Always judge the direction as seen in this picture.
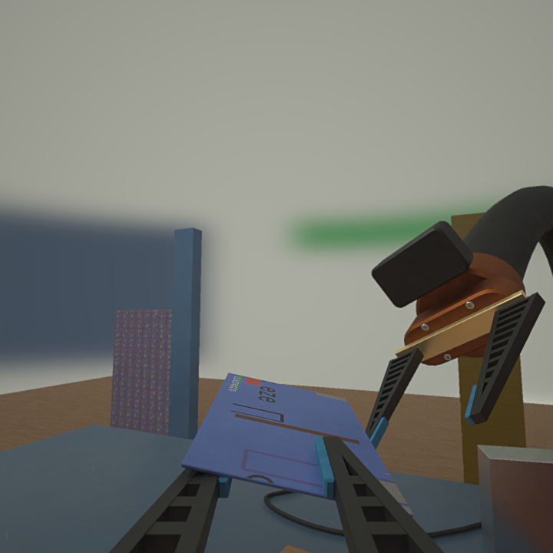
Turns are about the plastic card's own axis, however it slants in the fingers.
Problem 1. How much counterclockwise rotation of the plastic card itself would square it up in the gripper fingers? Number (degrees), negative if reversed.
12
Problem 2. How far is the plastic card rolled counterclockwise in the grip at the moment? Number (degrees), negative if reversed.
-12
